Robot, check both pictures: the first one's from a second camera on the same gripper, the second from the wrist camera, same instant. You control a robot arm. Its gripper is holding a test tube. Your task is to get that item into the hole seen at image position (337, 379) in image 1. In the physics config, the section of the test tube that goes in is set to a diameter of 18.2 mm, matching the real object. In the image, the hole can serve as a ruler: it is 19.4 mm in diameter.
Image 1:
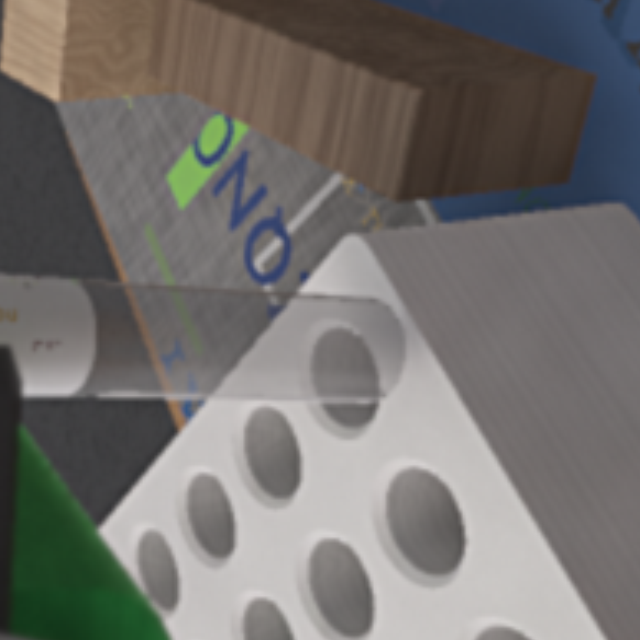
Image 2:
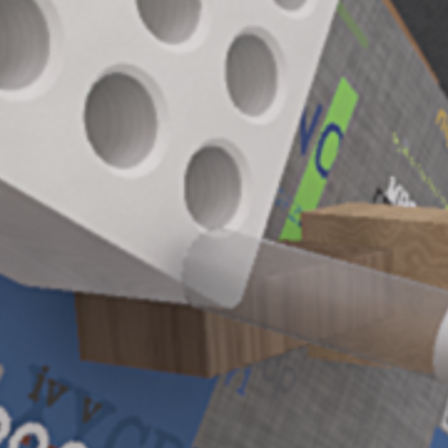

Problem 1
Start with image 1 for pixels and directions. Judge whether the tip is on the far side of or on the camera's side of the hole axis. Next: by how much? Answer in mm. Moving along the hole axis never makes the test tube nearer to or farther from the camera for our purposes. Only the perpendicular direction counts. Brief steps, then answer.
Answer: Image 1: tip at [370, 350], hole at [337, 379]
Image 2: tip at [207, 267], hole at [219, 188]
Let g be the gap along the axis, d the offset away from image 1's camera, and s the offset downward in image 1
s ≈ -4.2 mm
In image 1 it looks -6.2 mm out along the axis: 0.79 g + 0.61 d + 0.01 s = -6.2
In image 2 it looks 17.1 mm across the axis (down is positive): -0.65 d - 0.76 s = 17.1
Solving: g = 8.7 mm, d = -21.4 mm
Final answer: Camera's side, 21.4 mm
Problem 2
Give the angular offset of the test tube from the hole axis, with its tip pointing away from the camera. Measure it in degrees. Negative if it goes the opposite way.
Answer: 4
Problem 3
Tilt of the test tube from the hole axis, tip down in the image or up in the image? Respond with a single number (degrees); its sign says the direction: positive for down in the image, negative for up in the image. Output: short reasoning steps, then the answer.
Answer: Tip at [370, 350]
50 mm back along its center line: [120, 339]
If it were straight, that would be at [114, 389]
The difference has a component of 47.8 px up in the image
At about 6.3 px/mm, that's 47.8 / 6.3 = 7.6 mm
Its rear end leans asin(7.6 / 50) = 9° that way, so its tip points down in the image
Final answer: 9
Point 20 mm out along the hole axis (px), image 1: [246, 393]
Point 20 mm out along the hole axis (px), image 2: [293, 193]
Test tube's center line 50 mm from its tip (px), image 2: [410, 326]
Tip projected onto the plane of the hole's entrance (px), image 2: [174, 263]
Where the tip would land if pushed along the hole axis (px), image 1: [412, 343]
